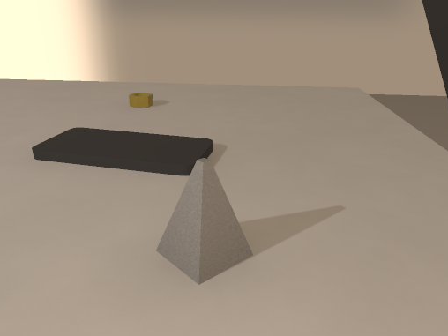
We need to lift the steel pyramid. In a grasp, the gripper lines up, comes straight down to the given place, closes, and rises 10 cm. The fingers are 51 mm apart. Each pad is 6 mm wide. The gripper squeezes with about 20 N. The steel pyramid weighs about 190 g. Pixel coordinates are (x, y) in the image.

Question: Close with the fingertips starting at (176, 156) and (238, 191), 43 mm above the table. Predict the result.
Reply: It's held firmly, and lifts cleanly.
